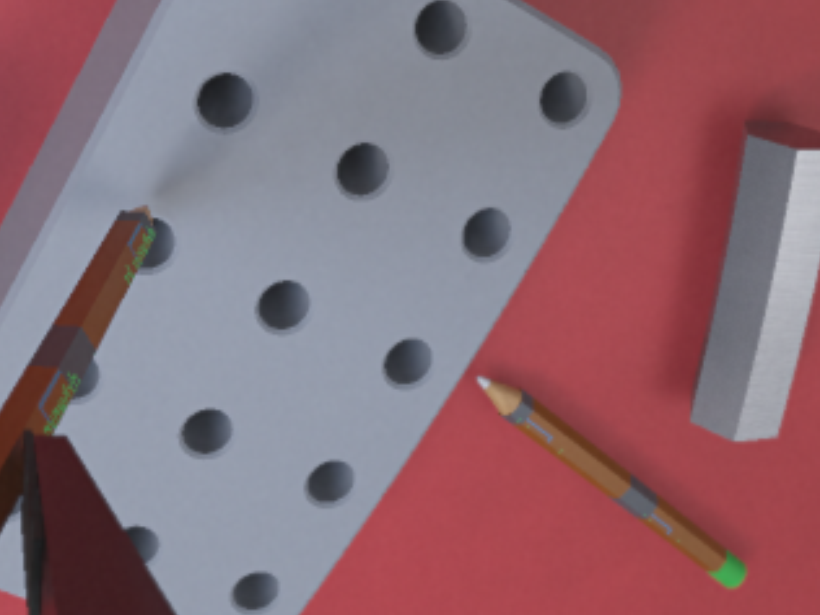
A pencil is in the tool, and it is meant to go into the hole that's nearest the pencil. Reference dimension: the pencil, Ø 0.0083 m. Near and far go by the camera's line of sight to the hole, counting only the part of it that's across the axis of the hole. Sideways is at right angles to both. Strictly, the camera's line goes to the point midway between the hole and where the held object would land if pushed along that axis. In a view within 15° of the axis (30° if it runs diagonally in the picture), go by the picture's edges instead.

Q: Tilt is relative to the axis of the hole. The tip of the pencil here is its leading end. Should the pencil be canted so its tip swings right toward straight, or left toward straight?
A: Left
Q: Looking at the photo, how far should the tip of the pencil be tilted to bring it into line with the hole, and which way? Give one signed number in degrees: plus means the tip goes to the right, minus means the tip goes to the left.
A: -18°
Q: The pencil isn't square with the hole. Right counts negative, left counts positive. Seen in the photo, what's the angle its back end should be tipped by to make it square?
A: -18°
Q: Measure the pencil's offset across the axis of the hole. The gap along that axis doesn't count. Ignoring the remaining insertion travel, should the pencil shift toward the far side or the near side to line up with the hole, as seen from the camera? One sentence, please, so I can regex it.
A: It should shift toward the far side.
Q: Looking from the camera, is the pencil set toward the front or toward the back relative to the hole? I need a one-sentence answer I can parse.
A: It is set toward the front.
